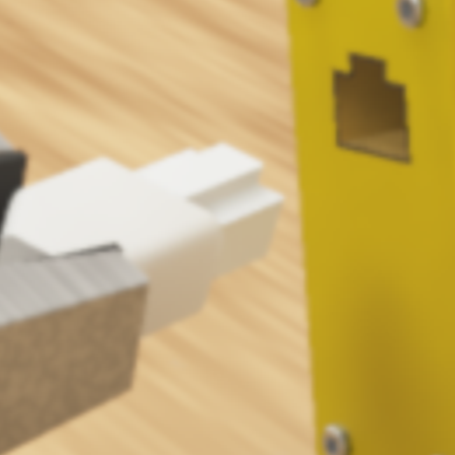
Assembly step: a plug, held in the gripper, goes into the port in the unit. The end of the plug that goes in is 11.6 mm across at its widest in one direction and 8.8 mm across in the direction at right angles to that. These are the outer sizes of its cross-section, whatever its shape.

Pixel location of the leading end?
(230, 201)
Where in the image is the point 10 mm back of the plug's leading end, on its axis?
(176, 224)
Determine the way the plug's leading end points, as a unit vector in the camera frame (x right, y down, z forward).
[0.44, -0.13, 0.89]
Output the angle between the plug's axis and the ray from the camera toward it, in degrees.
35°
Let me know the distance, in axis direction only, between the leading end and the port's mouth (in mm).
17 mm
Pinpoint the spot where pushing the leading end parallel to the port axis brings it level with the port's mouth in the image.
(367, 171)
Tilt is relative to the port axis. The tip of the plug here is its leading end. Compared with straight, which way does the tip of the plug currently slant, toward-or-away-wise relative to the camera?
Away from the camera
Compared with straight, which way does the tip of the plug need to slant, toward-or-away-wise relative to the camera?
Toward the camera
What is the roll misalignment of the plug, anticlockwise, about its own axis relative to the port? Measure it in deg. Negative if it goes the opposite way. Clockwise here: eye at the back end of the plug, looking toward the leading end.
-22
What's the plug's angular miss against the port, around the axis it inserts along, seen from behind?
22 degrees clockwise
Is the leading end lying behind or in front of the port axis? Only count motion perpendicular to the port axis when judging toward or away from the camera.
behind
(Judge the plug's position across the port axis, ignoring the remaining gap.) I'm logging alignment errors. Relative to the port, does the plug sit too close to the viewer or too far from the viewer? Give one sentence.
It sits too far from the viewer.
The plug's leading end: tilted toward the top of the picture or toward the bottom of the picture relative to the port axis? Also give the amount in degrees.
up, 6°
